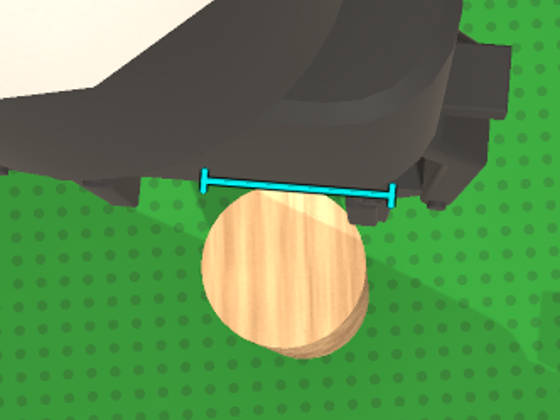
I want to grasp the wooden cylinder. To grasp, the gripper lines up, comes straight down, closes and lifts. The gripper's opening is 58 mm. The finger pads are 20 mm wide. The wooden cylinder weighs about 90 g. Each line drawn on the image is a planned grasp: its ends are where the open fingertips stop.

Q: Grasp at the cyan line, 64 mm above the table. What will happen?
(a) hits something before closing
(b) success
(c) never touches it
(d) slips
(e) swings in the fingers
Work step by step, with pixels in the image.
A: Open fingertips: (204, 180) and (391, 195)
Way in: clear.
The fingers overlap it by 24 mm from their tips.
They meet a corner or a slope.
That's too steep for friction to hold.
Answer: d
